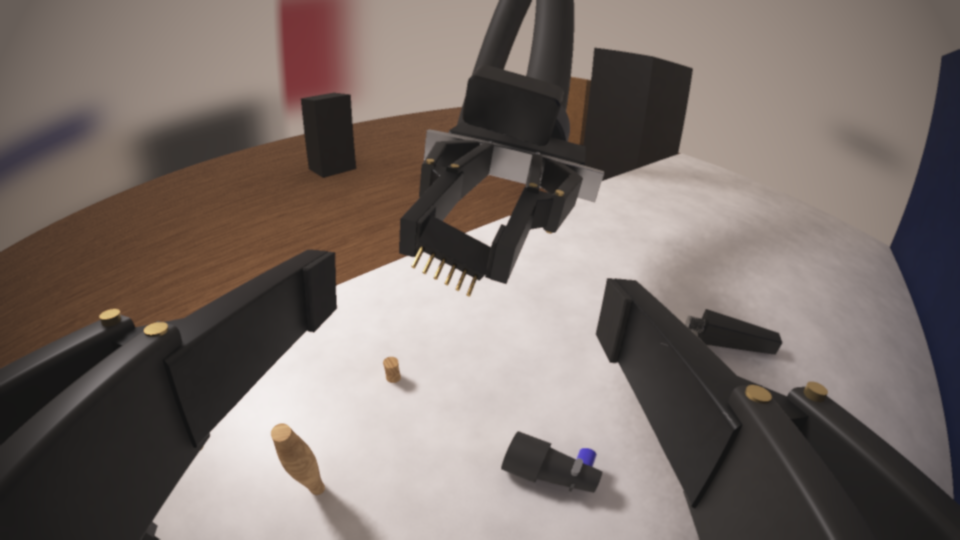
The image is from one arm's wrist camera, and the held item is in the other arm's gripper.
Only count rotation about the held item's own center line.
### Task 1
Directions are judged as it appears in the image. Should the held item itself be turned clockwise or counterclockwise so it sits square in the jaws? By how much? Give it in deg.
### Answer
Counterclockwise, 20°
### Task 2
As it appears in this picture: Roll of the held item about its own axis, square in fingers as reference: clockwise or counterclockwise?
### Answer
Clockwise
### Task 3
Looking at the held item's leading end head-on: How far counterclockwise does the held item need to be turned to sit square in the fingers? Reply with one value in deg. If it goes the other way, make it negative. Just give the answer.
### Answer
+20
